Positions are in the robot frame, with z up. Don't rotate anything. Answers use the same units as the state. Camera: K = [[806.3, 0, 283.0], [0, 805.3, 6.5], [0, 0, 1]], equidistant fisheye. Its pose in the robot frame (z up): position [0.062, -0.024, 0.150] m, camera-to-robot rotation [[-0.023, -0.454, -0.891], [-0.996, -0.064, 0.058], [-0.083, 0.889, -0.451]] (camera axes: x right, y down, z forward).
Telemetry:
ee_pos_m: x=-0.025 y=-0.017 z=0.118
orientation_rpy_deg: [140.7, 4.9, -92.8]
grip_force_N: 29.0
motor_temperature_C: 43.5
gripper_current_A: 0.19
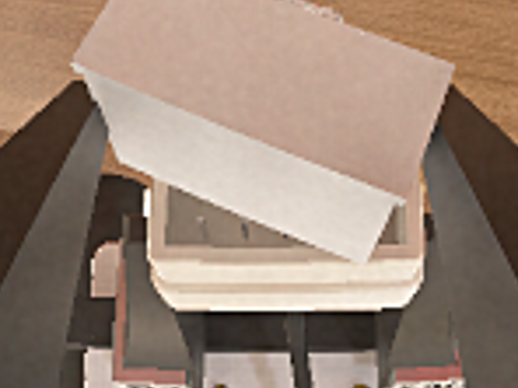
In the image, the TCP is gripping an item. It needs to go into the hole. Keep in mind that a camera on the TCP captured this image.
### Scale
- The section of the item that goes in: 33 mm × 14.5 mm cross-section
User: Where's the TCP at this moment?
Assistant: x=-0.025 y=-0.017 z=0.118

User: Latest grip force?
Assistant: 29.0 N

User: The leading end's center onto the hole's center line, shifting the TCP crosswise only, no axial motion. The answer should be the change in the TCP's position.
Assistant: x=0.000 y=-0.003 z=-0.001
